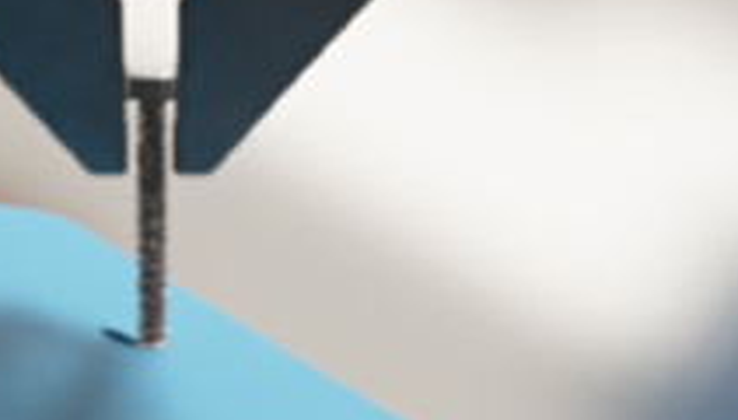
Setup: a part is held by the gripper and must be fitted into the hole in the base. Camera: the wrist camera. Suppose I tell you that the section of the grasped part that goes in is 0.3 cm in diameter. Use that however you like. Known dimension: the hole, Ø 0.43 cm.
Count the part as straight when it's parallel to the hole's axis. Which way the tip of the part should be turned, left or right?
It should be turned to the left.
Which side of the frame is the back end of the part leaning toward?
Left
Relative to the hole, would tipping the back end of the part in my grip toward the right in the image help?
Yes
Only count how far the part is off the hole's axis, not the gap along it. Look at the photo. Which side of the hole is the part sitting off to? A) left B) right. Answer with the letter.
B
